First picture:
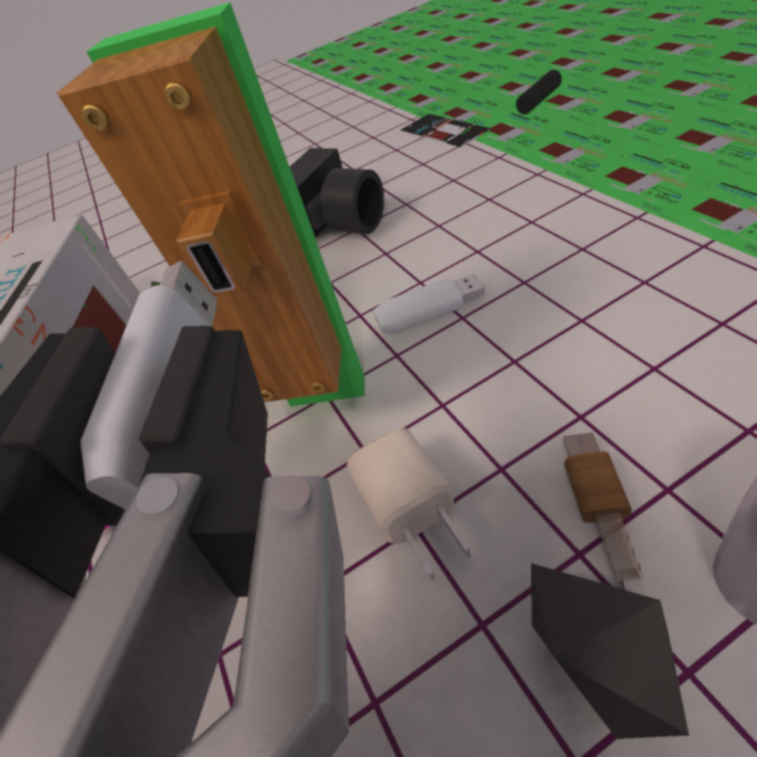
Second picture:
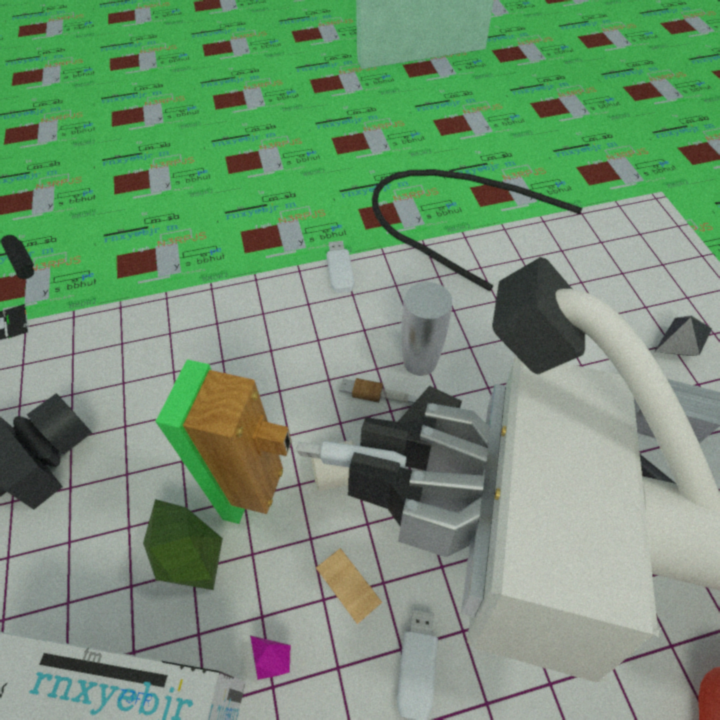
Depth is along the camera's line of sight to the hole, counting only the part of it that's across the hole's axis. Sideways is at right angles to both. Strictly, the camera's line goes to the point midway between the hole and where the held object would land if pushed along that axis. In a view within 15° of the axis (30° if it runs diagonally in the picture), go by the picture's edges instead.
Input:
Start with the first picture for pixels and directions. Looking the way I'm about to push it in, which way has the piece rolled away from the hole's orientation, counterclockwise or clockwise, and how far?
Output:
Counterclockwise, 11°.
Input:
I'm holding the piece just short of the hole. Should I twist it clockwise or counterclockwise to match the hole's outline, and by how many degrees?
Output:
Clockwise, 11 degrees.
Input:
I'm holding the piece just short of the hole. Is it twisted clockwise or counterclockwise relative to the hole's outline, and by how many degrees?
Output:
Counterclockwise, 11 degrees.
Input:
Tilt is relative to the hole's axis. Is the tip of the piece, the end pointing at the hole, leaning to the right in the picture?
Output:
No
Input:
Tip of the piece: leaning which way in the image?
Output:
Left
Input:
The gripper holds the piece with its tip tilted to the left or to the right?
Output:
The tip is tilted to the left.
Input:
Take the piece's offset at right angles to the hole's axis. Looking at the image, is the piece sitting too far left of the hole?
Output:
Yes
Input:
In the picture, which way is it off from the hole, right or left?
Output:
left
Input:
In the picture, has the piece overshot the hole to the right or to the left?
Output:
It has overshot to the left.
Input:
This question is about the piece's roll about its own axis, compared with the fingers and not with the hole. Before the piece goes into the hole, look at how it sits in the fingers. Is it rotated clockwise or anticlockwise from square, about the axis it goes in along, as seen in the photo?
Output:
It's rotated anticlockwise from square.
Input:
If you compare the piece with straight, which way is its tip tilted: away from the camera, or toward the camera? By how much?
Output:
Away from the camera, 3 degrees
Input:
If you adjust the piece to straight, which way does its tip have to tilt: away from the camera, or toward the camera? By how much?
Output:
Toward the camera, 3 degrees
